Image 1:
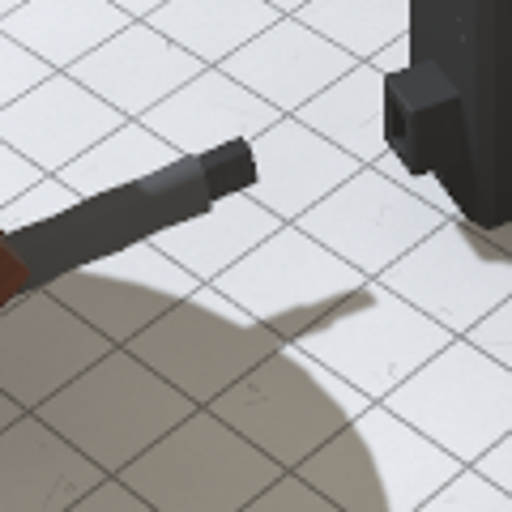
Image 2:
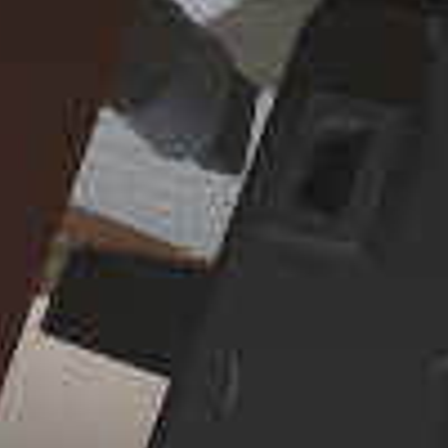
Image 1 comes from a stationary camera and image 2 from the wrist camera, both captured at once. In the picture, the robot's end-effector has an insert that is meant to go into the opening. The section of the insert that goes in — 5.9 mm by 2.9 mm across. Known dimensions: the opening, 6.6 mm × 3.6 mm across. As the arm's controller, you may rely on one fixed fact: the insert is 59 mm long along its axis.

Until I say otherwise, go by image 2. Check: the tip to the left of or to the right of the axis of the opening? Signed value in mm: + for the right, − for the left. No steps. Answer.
-0.3
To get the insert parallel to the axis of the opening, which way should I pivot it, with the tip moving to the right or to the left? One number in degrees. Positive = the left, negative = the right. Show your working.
Tip at (230, 132)
10 mm back along its center line: (169, 79)
If it were straight, that would be at (173, 89)
The difference has a component of 5.9 px to the left
At about 16.84 px/mm, that's 5.9 / 16.84 = 0.4 mm
Its tail end leans asin(0.4 / 10) = 2° that way, so its tip points to the right
So: 2
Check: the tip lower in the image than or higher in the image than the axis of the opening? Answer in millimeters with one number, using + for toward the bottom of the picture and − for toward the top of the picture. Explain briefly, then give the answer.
Tip at (230, 132), opening at (331, 165)
Gap along the axis ≈ 19.1 mm
Pushed straight in, it lands at (321, 201)
Its miss has a component of 36.7 px toward the bottom of the picture
Scale that way ≈ 14.32 px/mm
Offset = 36.7 / 14.32 = 2.6 mm
So: 2.6
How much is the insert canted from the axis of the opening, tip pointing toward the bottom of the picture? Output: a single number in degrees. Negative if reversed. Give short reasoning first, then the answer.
Tip at (230, 132)
10 mm back along its center line: (169, 79)
If it were straight, that would be at (173, 89)
The difference has a component of 11.1 px toward the top of the picture
At about 16.98 px/mm, that's 11.1 / 16.98 = 0.7 mm
Its tail end leans asin(0.7 / 10) = 4° that way, so its tip points toward the bottom of the picture
So: 4
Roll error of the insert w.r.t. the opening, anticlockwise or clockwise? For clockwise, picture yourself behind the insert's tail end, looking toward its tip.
anticlockwise
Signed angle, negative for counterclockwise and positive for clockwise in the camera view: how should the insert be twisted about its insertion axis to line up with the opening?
11°
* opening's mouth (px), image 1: (397, 127)
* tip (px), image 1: (250, 160)
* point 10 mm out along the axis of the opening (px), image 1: (321, 153)
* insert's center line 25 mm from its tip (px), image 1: (57, 245)
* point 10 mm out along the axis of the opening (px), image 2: (287, 129)
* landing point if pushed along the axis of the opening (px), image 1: (396, 110)
